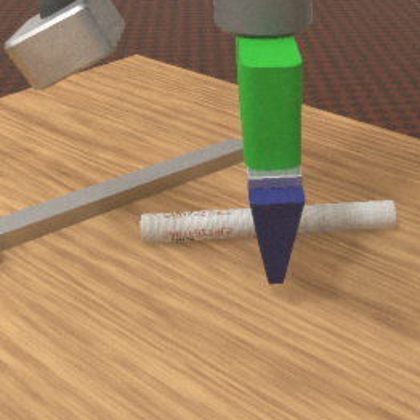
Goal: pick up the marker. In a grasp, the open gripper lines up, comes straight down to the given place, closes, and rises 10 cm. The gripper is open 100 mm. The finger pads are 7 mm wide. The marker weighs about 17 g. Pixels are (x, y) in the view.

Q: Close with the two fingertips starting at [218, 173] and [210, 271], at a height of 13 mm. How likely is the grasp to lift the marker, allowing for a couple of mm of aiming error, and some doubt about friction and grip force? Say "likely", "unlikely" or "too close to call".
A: unlikely
